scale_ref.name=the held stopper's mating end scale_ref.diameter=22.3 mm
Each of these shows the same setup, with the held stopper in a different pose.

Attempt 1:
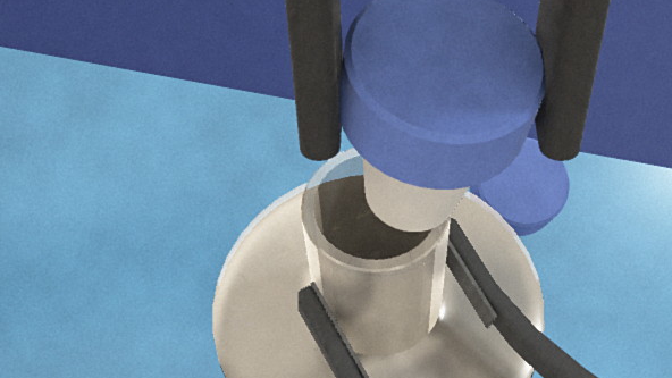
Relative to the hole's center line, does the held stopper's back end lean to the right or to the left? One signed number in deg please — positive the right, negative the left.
7
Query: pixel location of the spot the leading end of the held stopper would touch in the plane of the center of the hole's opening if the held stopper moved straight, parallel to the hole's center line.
(410, 195)
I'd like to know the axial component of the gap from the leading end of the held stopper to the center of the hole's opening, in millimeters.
1 mm

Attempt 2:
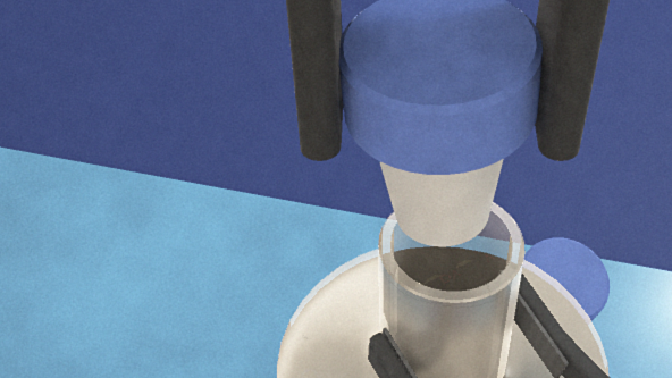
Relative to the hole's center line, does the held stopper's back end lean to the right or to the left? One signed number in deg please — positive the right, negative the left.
-3
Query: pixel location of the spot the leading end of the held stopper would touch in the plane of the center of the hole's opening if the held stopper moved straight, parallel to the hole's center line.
(440, 244)
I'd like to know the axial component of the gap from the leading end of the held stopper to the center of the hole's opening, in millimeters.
9 mm

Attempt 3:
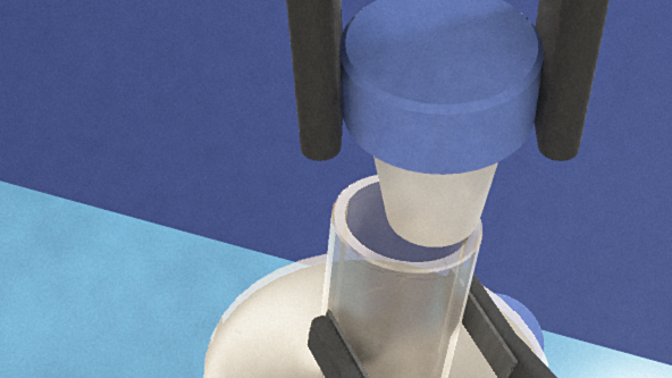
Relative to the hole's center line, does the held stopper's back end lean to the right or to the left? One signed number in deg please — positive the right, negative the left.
-6
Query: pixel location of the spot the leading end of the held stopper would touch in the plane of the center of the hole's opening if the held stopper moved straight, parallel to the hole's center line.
(431, 218)
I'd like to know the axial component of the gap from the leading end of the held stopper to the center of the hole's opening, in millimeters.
2 mm

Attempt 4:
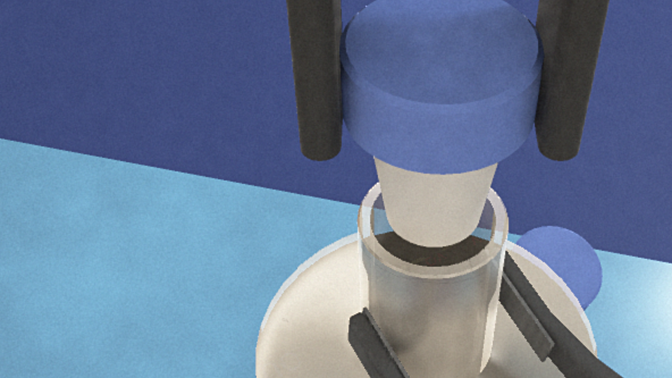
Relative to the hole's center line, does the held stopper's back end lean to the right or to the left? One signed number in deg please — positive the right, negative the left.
0
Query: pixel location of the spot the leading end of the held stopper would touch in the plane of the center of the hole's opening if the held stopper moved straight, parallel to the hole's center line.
(432, 218)
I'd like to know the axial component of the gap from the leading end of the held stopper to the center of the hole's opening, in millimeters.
2 mm

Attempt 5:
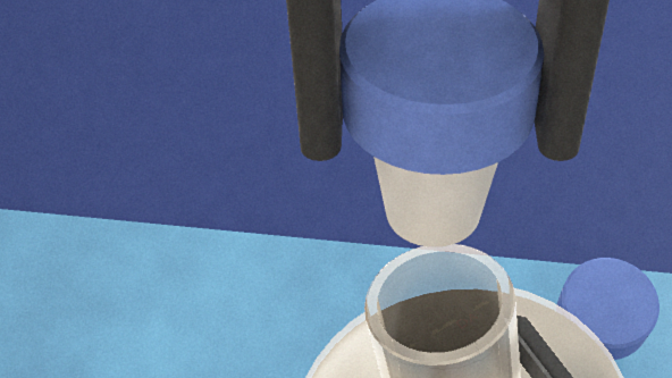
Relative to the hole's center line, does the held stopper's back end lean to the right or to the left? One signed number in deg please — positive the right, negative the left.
8
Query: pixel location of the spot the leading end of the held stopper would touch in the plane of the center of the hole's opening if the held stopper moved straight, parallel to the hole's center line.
(439, 253)
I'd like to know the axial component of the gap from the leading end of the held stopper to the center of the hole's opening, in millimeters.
12 mm

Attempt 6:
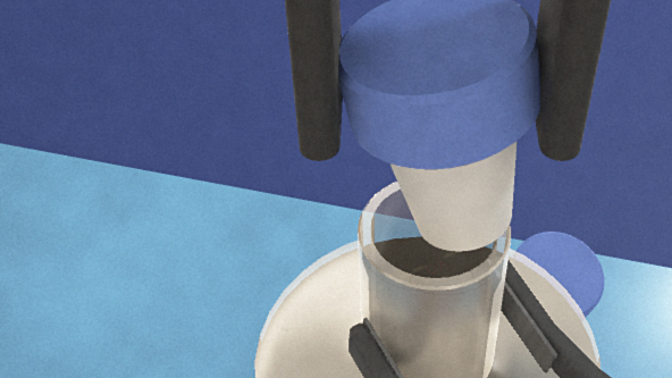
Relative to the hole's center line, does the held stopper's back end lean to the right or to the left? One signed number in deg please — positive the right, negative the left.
-11
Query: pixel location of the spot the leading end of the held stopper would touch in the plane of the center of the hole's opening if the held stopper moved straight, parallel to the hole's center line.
(463, 223)
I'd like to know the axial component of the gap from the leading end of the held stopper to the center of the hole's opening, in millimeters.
2 mm

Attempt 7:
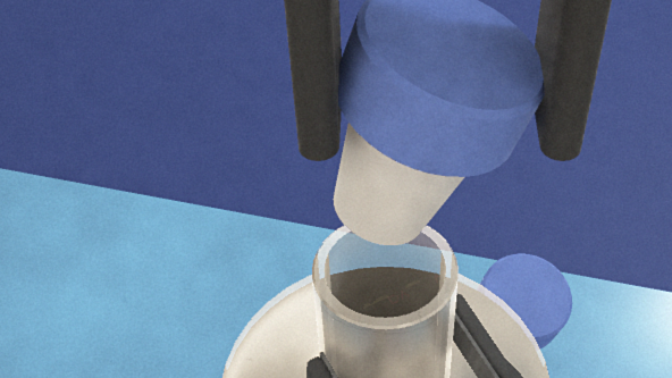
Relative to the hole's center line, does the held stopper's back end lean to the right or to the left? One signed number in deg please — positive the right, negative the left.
18
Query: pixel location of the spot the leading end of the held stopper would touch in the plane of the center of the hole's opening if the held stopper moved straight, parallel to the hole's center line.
(379, 257)
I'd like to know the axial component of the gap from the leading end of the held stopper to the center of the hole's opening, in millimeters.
14 mm
